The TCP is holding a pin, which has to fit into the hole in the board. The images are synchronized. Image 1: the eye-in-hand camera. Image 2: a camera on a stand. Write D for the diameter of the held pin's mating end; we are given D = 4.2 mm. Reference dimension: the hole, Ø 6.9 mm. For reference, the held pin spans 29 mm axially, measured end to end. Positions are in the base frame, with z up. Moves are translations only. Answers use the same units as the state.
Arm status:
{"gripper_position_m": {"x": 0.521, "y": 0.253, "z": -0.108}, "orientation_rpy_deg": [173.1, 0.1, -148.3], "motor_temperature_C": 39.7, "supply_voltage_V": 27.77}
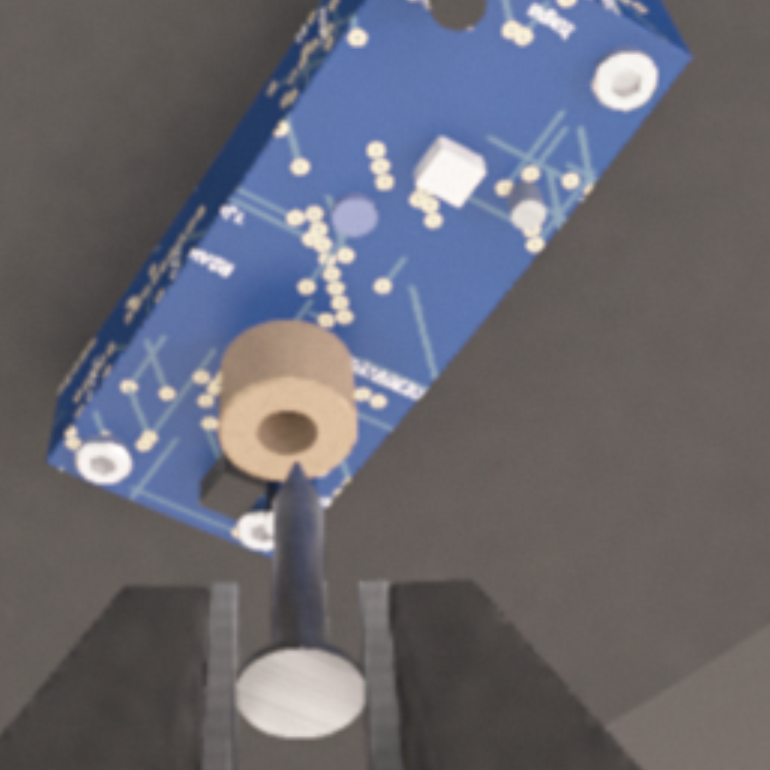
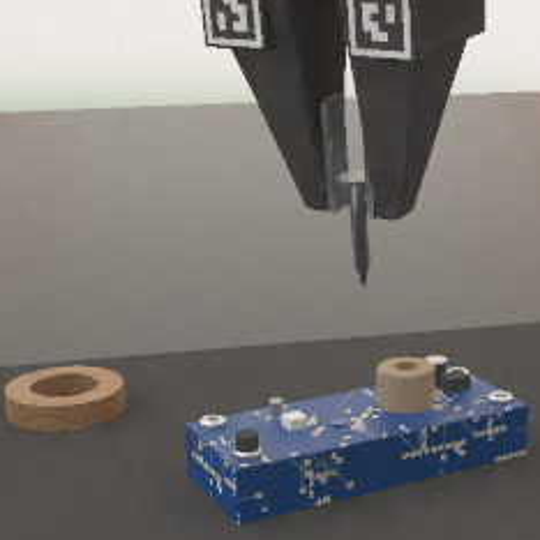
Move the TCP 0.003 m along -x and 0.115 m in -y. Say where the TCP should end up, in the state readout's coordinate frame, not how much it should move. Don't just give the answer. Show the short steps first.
Now at {"x": 0.521, "y": 0.253, "z": -0.108}
Move by {"x": -0.003, "y": -0.115, "z": 0.000}
x: 0.521 - 0.003 = 0.518
y: 0.253 - 0.115 = 0.138
z: -0.108 + 0.000 = -0.108
So: {"x": 0.518, "y": 0.138, "z": -0.108}
